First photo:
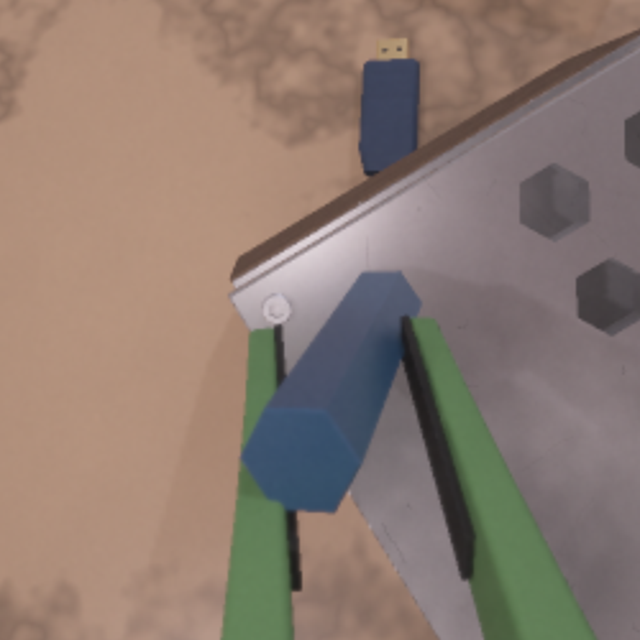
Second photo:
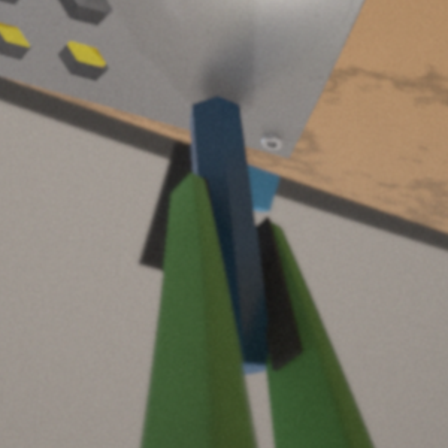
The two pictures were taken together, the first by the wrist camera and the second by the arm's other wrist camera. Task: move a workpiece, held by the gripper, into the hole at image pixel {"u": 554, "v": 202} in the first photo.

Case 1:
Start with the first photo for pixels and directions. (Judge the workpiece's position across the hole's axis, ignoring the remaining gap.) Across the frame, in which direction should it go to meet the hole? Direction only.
right

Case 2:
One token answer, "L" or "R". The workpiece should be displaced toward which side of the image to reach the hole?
R

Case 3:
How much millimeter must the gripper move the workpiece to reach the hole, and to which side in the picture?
26.4 mm to the right

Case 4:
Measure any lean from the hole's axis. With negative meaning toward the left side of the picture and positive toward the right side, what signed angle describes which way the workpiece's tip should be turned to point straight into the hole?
-15.7°

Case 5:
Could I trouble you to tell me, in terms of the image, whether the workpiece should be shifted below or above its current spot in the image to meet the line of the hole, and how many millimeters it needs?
Above, 15.1 mm

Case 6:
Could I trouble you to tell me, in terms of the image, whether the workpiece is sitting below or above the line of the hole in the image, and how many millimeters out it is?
Below, 15.1 mm

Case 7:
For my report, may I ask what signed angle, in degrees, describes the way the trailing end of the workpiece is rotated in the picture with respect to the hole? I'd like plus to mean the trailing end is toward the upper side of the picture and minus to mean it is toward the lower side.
-7.6°

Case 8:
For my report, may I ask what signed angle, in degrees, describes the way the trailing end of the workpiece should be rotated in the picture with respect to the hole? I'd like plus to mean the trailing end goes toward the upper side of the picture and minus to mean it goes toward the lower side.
+7.6°
